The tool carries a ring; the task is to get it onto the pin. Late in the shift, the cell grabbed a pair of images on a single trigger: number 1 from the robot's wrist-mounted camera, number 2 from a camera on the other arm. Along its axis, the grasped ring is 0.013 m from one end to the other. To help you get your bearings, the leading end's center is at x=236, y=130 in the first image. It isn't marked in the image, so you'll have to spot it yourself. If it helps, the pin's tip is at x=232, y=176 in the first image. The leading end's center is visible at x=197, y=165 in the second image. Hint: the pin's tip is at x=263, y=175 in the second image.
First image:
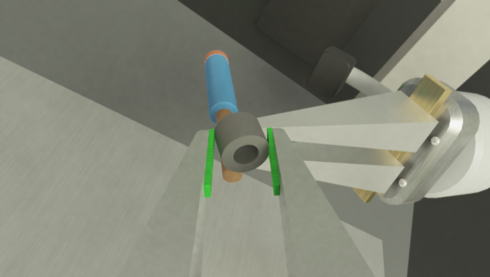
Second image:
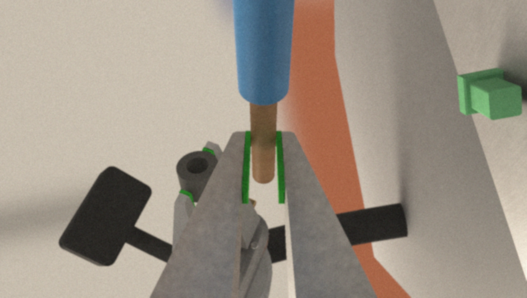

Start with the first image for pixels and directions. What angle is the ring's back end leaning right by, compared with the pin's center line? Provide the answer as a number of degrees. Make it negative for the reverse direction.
7
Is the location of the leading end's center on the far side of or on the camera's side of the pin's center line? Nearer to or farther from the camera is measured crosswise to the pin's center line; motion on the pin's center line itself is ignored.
camera's side
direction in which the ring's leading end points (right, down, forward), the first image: [-0.25, -0.64, 0.72]
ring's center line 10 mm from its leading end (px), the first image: x=243, y=148
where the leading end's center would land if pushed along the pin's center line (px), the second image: x=195, y=156
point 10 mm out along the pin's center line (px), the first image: x=235, y=192
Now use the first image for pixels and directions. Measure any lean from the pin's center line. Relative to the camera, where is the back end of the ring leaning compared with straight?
Away from the camera
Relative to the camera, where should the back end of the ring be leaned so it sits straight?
Toward the camera
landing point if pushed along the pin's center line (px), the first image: x=235, y=120
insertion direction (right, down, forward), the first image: [-0.12, -0.59, 0.80]
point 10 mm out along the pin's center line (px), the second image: x=263, y=188
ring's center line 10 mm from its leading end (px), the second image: x=200, y=181
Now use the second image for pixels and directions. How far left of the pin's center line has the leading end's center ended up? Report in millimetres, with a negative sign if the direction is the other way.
24.9
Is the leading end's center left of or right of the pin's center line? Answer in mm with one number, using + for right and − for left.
-24.9
